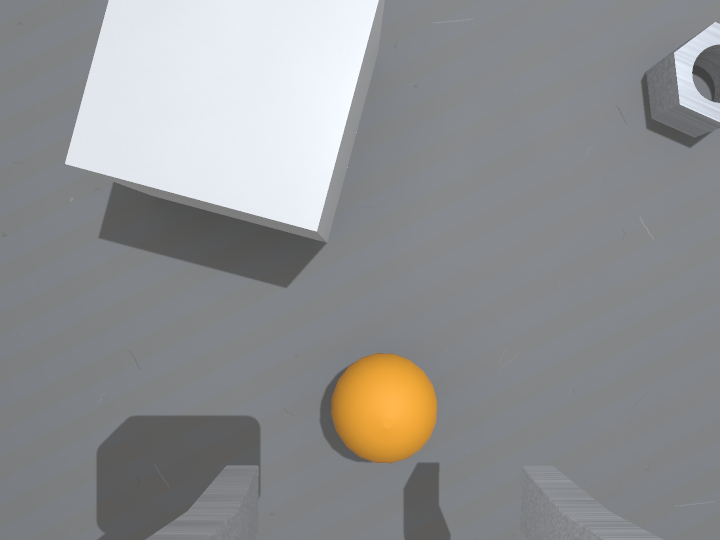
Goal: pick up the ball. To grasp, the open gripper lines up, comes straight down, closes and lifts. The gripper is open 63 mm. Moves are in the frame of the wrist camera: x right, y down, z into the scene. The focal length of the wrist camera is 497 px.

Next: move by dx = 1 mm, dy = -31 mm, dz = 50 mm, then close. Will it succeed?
No

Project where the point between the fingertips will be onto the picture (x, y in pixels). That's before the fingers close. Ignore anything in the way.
(385, 338)

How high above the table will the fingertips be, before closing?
23 mm

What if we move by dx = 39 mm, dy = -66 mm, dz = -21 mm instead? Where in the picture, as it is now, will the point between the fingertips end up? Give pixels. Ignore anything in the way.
(595, 214)

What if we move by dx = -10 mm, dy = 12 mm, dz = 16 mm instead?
(350, 514)

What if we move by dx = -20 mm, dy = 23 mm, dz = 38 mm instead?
(318, 517)

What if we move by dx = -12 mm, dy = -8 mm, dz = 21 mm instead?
(343, 436)

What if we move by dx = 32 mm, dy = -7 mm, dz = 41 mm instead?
(482, 419)

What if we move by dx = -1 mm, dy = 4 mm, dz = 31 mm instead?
(382, 464)

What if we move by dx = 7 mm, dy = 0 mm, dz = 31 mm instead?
(407, 451)
